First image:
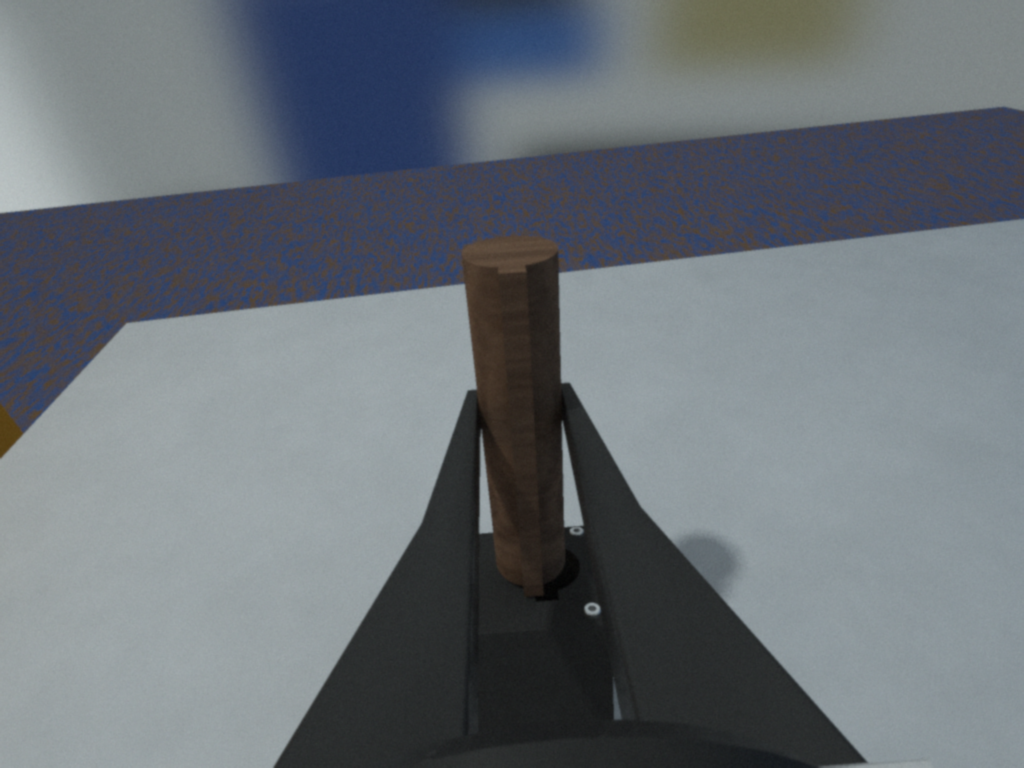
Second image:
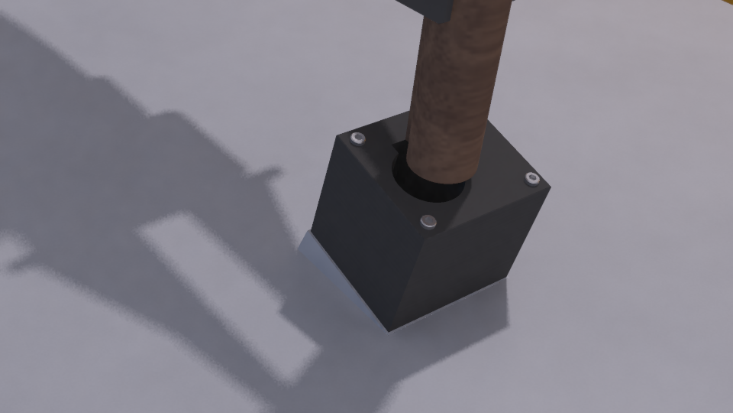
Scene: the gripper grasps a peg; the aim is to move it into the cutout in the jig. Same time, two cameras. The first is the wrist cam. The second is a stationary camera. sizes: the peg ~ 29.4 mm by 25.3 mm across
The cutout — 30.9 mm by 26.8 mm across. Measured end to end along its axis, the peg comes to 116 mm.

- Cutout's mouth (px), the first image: (543, 567)
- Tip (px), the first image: (530, 557)
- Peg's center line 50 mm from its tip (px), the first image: (523, 450)
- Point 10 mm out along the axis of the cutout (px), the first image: (542, 544)
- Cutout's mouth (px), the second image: (428, 174)
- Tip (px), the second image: (441, 161)
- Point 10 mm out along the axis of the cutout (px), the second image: (435, 154)
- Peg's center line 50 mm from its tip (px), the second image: (464, 38)
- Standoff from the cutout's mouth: 4.6 mm
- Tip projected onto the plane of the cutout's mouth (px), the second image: (438, 170)
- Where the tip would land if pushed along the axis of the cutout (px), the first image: (531, 568)
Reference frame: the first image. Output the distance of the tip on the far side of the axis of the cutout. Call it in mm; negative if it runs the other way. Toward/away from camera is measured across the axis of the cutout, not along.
-0.1
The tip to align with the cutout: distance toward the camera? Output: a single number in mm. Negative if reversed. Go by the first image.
-0.1
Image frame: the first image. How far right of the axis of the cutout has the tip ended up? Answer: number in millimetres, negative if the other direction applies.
-4.6
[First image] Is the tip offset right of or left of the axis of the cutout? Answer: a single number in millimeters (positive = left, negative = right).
4.6
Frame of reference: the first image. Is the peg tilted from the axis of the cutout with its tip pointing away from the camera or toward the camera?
Away
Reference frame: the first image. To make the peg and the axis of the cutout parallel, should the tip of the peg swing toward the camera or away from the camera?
Toward
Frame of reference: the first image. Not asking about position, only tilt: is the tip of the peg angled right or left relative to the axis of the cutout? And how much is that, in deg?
Left, 1 deg
